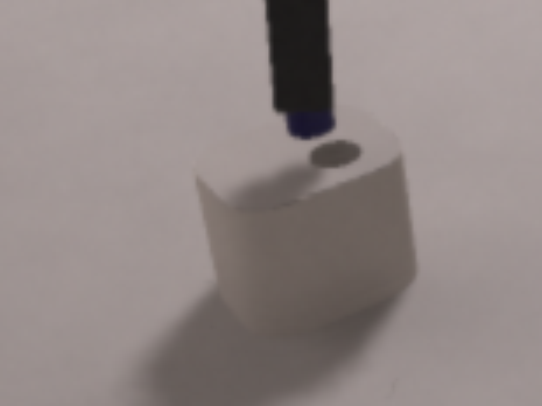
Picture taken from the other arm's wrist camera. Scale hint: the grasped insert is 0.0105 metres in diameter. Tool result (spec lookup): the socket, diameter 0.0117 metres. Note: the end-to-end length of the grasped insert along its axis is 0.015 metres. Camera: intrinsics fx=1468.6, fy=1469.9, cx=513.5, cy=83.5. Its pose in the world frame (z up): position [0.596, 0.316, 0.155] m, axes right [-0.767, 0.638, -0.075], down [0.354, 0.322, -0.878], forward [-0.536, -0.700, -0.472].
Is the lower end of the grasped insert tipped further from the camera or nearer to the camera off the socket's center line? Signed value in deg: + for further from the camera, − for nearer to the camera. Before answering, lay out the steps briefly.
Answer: If it were straight, the grasped insert would be seen about 61° from end-on
It's seen about 60° from end-on
Its tail end leans 61 - 60 = 1° nearer to the camera, so its lower end points further from the camera
Answer: 1
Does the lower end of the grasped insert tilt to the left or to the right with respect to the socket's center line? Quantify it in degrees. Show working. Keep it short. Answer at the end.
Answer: Lower end at (311, 126)
10 mm back along its center line: (304, 86)
If it were straight, that would be at (304, 86)
The difference has a component of 0.0 px to the left
At about 4.74 px/mm, that's 0.0 / 4.74 = 0.0 mm
Its tail end leans asin(0.0 / 10) = 0° that way
Answer: 0 degrees
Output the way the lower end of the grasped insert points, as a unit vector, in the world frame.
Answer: [-0.01, -0.01, -1.00]
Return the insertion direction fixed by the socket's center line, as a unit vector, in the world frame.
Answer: [0.00, 0.00, -1.00]
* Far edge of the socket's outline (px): (332, 141)
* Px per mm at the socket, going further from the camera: 2.3
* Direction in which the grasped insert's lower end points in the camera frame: [0.07, 0.87, 0.49]
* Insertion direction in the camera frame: [0.08, 0.88, 0.47]
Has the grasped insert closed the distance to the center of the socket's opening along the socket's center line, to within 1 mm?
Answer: No
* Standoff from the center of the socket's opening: 7.7 mm
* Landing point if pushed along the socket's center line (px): (316, 157)
